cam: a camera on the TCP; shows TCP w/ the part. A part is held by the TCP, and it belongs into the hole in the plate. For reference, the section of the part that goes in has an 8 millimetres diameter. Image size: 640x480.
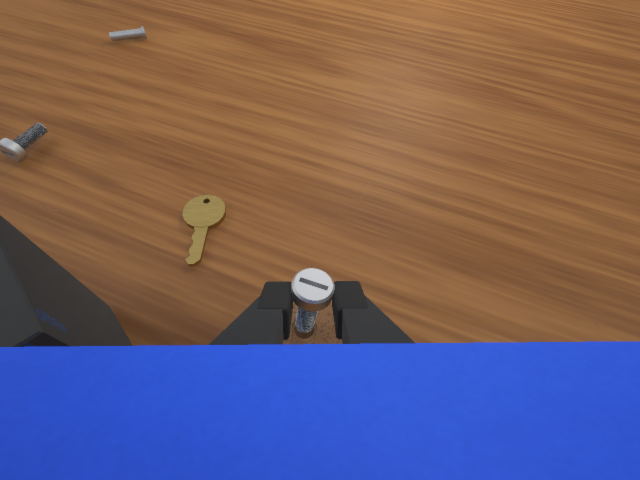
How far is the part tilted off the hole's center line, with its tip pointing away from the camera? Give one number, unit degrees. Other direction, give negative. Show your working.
Tip at (304, 324)
20 mm back along its center line: (310, 297)
If it were straight, that would be at (304, 304)
The difference has a component of 7.7 px farther from the camera
At about 2.55 px/mm, that's 7.7 / 2.55 = 3.0 mm
Its upper end leans asin(3.0 / 20) = 9° that way, so its tip points closer to the camera
Final answer: -9
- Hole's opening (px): (304, 328)
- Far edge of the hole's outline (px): (304, 318)
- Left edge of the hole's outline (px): (294, 328)
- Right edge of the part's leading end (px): (313, 324)
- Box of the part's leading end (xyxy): [295, 316, 313, 332]
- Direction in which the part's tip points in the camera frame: [-0.15, 0.68, 0.72]
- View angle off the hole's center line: 20 deg
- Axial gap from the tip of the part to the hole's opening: 4.7 mm
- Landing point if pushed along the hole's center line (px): (304, 328)
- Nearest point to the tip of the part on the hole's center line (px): (304, 324)
